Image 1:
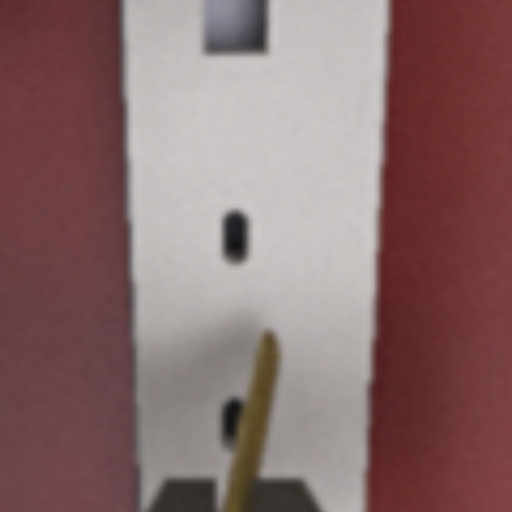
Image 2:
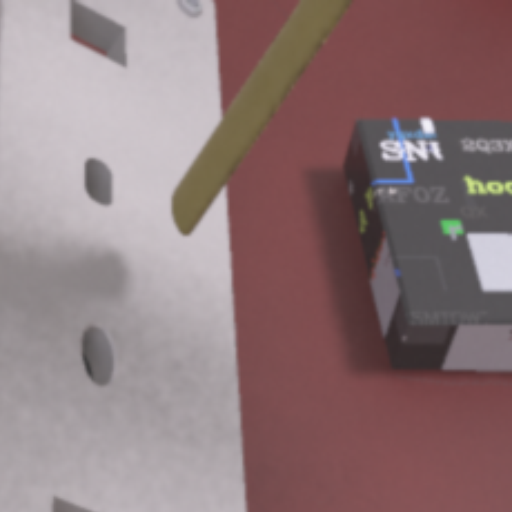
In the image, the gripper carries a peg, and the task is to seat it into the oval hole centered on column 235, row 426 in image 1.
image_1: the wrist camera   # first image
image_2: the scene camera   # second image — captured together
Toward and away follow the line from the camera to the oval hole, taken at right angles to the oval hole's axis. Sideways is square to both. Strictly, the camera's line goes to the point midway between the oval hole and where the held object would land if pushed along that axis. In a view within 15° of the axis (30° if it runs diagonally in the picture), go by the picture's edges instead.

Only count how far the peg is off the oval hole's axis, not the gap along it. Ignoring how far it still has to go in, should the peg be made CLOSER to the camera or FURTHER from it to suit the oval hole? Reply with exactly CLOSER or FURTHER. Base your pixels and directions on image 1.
FURTHER
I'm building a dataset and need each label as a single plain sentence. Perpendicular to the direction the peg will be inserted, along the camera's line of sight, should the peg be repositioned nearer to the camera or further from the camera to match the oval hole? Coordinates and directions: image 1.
It should be repositioned further from the camera.
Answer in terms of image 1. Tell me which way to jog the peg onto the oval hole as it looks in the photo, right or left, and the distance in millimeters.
Left, 5.9 millimeters
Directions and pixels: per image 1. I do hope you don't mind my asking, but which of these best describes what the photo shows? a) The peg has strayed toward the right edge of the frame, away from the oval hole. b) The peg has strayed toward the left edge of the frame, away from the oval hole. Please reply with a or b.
a
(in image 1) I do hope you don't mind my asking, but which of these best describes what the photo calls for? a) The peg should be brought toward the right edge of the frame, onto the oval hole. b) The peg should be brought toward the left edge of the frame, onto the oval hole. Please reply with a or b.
b
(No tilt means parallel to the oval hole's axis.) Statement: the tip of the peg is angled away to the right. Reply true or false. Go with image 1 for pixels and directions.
true
